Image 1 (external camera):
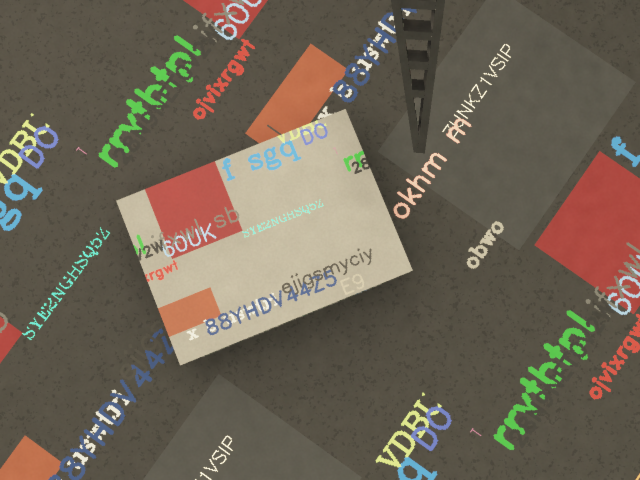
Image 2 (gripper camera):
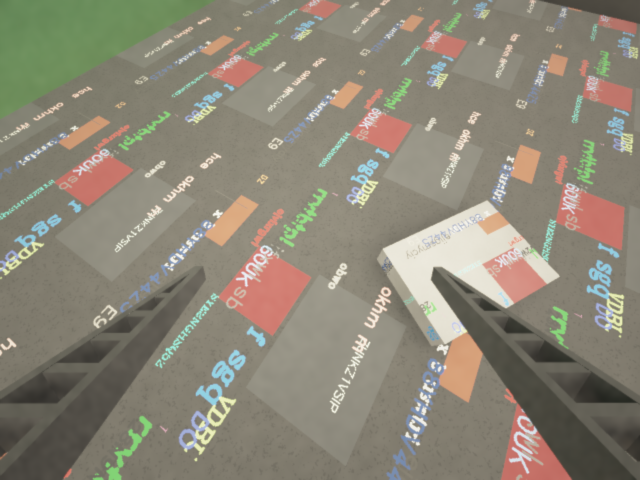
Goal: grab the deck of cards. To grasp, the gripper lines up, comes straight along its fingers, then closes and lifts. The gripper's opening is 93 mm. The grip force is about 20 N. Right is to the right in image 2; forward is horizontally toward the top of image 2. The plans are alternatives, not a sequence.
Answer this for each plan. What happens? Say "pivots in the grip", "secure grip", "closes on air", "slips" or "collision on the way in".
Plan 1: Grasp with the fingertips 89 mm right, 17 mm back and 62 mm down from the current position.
slips
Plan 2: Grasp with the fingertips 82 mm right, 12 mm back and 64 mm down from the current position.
slips
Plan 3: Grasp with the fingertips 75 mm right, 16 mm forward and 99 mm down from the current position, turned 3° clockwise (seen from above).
collision on the way in
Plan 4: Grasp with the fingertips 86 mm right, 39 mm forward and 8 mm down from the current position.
closes on air
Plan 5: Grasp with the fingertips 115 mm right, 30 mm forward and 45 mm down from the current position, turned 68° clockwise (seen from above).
closes on air
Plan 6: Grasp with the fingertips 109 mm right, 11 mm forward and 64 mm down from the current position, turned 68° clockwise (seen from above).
collision on the way in
